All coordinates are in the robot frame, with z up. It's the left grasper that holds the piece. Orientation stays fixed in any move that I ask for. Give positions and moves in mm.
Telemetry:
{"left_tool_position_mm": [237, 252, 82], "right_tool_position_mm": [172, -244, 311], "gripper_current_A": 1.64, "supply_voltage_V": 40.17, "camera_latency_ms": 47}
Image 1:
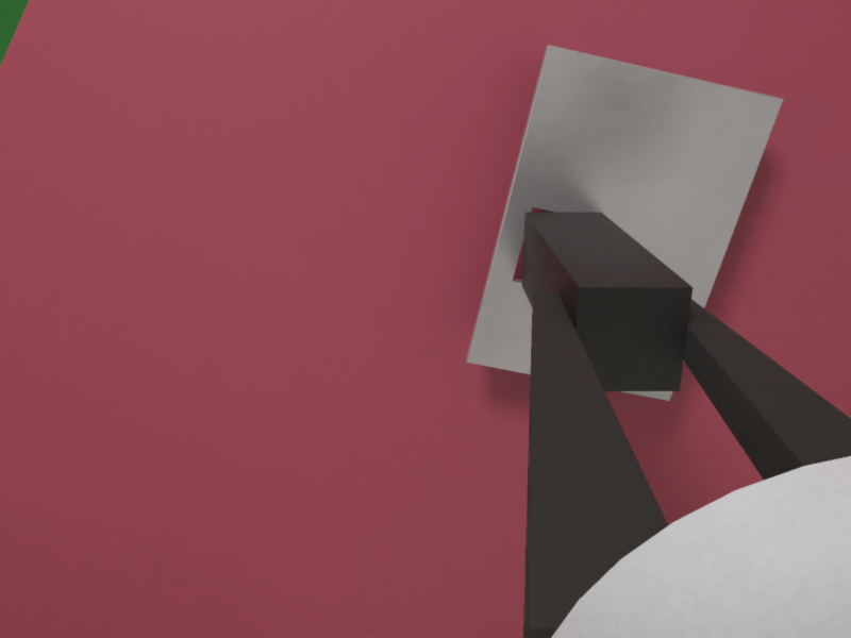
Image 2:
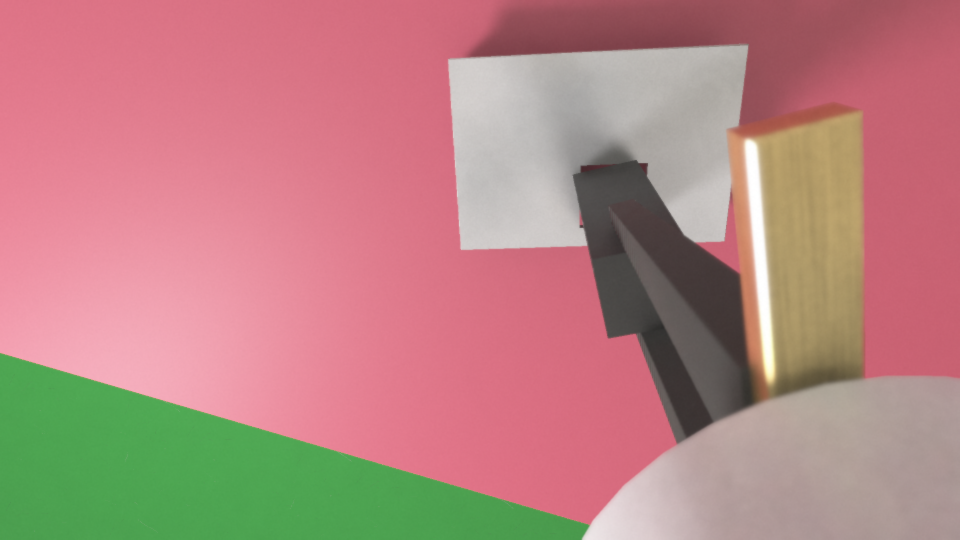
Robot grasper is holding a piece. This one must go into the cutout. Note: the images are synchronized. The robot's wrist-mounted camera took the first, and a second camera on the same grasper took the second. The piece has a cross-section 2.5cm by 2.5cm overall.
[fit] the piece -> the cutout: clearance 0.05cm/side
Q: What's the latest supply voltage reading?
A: 40.17 V
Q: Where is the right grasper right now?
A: [172, -244, 311]
